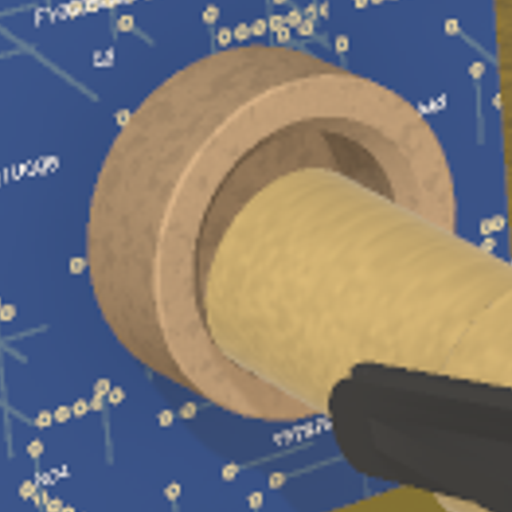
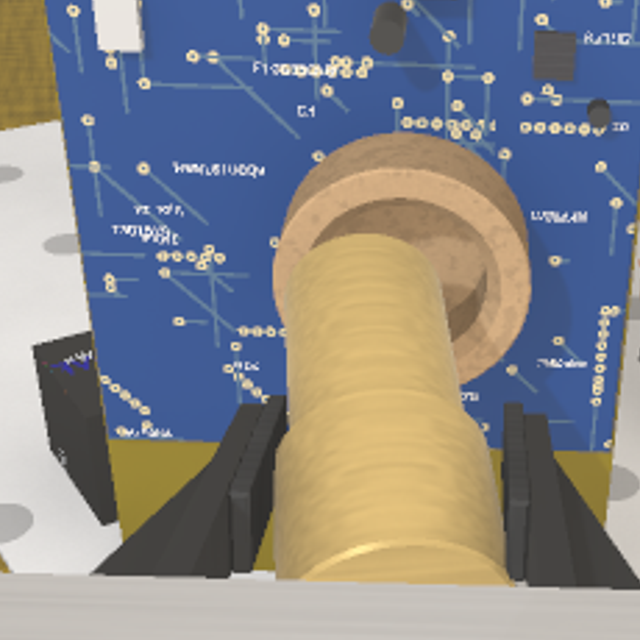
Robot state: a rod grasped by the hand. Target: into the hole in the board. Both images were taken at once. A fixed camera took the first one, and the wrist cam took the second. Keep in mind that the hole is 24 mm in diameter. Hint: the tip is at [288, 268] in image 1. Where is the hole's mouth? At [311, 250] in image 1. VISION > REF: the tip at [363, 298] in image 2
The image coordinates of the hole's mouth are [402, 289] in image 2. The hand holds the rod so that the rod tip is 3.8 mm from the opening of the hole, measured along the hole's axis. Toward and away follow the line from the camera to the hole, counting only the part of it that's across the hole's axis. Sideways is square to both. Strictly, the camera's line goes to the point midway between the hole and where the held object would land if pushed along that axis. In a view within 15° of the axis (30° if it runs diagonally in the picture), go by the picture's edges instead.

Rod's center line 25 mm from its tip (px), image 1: [461, 364]
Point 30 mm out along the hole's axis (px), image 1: [484, 333]
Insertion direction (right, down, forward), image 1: [-0.64, -0.28, 0.72]
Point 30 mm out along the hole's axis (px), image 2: [390, 407]
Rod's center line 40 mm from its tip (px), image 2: [387, 510]
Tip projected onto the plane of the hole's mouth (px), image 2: [365, 285]
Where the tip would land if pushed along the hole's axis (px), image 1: [267, 258]
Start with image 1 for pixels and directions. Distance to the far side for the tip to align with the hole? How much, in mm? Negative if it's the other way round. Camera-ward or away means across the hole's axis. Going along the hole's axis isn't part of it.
+4.4
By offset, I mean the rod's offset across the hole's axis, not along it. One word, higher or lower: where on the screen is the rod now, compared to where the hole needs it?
lower
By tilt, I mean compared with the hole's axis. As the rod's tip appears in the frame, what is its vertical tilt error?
Tip tilted up
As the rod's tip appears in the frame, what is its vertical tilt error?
Tip tilted up
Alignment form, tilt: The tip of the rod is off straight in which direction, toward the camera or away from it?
The tip is off straight by 12° toward the camera.
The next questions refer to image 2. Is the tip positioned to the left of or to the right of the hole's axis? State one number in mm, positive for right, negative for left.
-5.1
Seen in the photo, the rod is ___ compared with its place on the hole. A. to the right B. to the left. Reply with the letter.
B
